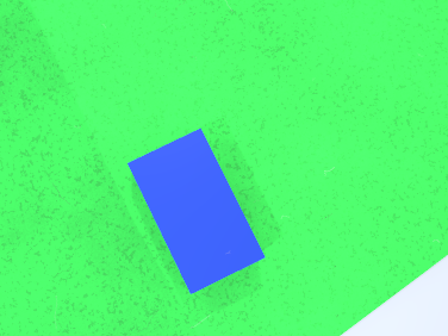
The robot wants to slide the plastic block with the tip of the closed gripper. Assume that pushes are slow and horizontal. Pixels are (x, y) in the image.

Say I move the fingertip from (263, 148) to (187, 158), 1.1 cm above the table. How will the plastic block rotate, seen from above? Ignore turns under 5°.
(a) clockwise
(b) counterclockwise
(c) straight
b
